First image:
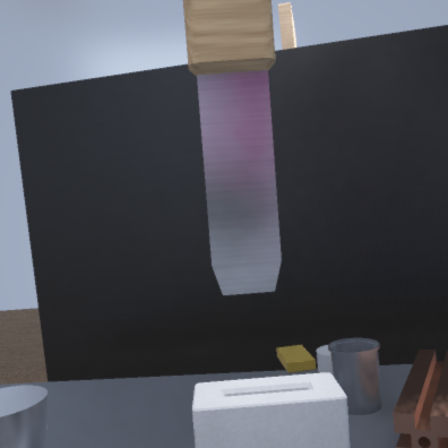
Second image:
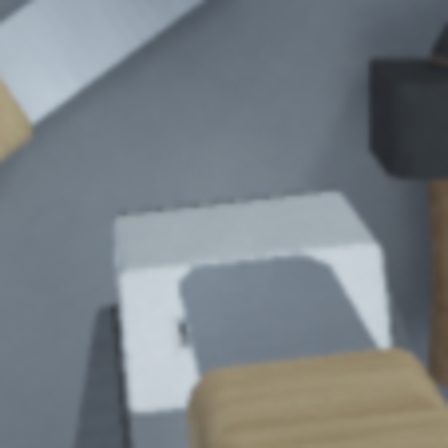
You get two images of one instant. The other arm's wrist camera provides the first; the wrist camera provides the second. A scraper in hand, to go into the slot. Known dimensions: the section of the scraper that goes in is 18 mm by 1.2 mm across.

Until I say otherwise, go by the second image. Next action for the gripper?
Shift the scraper 3 mm right and 13 mm down in the image. Then slide it straight in.
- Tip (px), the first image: [248, 293]
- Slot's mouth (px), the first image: [266, 389]
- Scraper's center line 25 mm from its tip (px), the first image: [241, 197]
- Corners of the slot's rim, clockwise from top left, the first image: [224, 390], [307, 383], [309, 388], [224, 395]
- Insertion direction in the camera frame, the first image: [0.08, 1.00, 0.06]
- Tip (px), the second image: [248, 262]
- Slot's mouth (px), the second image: [256, 328]
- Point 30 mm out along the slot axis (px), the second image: [282, 398]
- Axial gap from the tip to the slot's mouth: 21 mm
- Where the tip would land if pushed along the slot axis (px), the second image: [233, 224]
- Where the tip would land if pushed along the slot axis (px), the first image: [254, 372]
